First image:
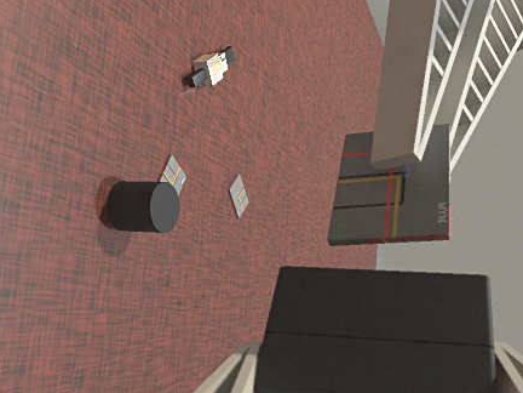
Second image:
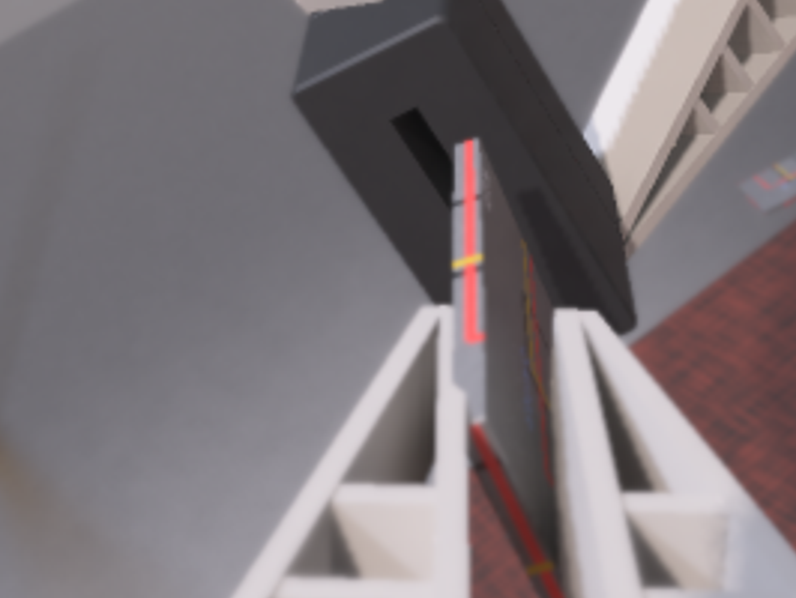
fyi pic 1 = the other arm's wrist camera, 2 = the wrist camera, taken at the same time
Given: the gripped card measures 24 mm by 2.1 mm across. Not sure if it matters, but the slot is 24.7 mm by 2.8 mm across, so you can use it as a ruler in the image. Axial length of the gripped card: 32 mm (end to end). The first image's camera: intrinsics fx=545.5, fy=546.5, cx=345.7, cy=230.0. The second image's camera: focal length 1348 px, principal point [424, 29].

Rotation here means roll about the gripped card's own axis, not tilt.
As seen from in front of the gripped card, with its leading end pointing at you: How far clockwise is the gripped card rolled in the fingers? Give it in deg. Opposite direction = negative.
22

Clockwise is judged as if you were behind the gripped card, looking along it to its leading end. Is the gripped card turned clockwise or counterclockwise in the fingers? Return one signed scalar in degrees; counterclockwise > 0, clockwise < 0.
22
